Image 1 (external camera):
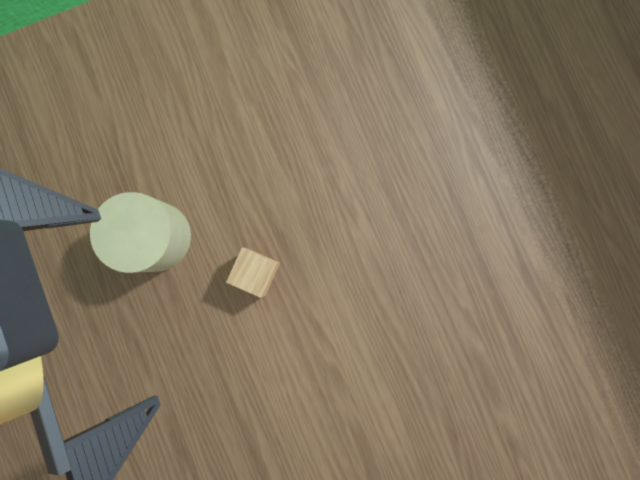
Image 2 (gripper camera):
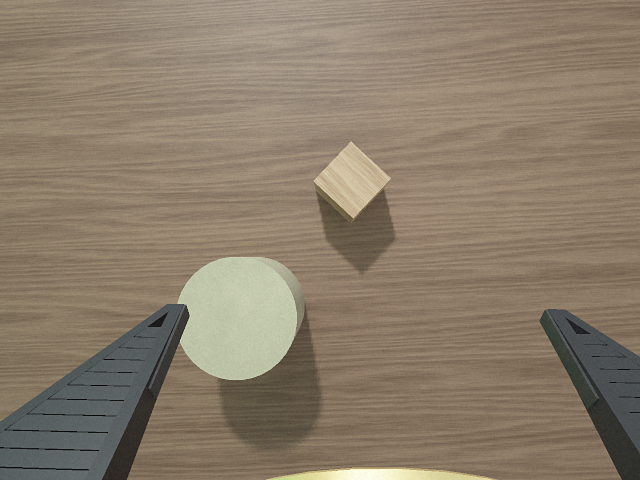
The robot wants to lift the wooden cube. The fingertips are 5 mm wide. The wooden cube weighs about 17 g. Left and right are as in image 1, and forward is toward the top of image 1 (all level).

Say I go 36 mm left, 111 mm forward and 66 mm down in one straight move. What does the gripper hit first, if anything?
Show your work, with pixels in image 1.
Path of the gripper's tip: (127, 306) to (122, 149)
Height above the table: 125 mm to 59 mm
Nothing is in the way.
Answer: Nothing
